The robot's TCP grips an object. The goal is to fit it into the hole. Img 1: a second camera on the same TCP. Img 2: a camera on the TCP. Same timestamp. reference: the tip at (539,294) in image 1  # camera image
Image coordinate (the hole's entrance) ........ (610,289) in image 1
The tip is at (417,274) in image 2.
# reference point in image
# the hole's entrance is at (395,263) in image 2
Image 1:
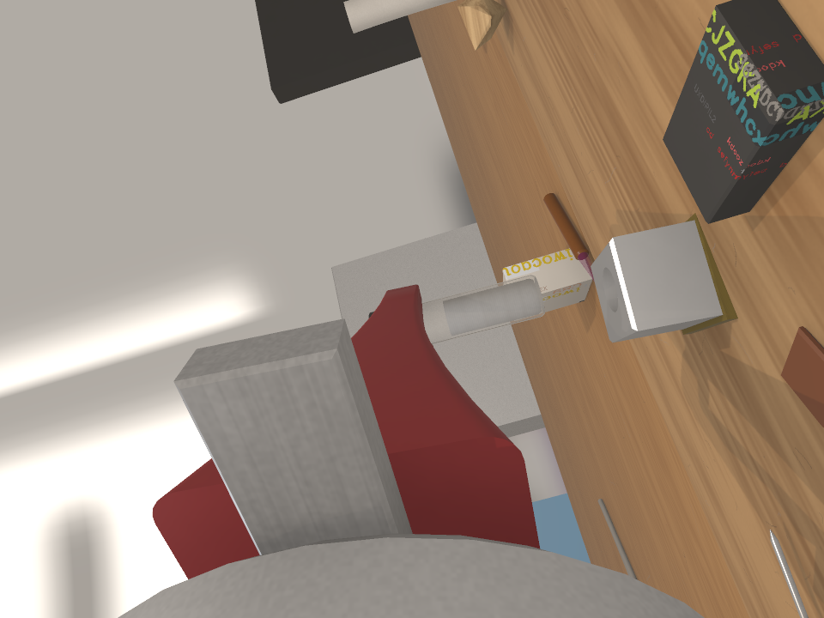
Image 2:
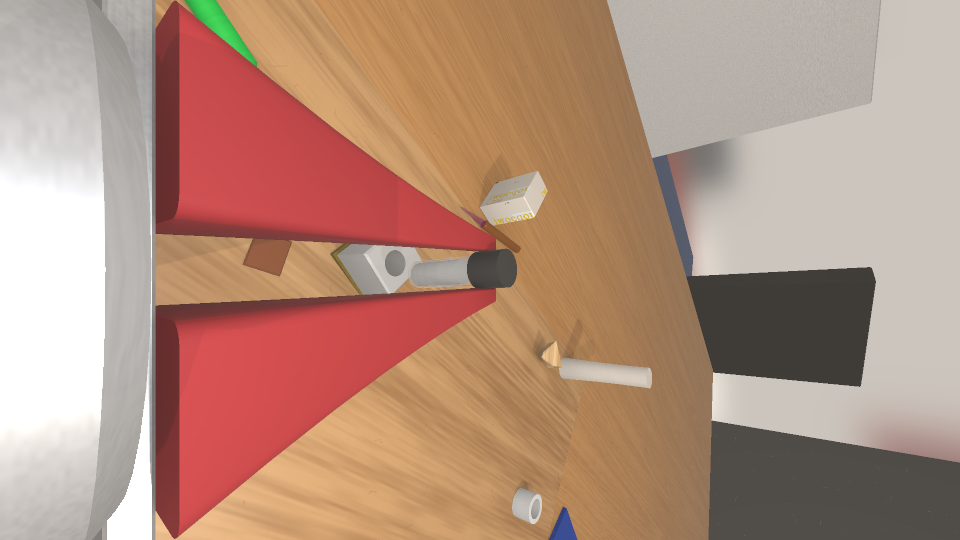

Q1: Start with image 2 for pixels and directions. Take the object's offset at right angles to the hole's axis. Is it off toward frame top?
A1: No
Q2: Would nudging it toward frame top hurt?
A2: No
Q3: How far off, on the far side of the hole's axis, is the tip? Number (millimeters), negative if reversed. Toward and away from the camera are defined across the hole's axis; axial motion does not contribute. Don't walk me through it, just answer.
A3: -5.2
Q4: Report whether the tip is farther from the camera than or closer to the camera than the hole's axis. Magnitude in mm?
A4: closer, 5.2 mm
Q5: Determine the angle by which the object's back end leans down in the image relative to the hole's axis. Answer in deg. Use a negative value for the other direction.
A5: -3.5
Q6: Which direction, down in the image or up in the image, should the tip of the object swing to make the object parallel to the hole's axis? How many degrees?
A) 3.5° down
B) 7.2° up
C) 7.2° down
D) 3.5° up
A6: D
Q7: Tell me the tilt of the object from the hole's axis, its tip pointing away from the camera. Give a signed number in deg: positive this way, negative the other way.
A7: -0.3
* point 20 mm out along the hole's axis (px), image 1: (542,303)
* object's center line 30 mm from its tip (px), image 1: (437,320)
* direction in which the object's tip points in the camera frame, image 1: [0.96, -0.25, -0.13]
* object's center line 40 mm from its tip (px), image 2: (488,269)
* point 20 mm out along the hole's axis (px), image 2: (423,262)
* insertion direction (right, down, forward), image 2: [-0.80, 0.00, 0.60]
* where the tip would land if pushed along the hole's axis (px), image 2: (387,274)
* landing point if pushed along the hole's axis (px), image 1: (614,279)
